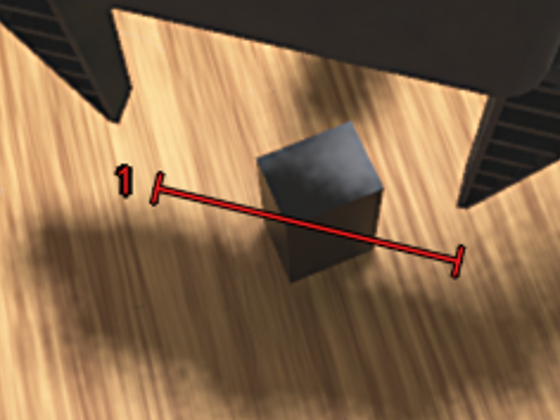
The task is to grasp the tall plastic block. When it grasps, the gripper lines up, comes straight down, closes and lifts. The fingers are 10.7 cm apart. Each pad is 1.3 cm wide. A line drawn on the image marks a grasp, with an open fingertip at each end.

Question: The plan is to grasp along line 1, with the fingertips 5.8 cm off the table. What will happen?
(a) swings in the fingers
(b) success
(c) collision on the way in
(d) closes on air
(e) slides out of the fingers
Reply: e
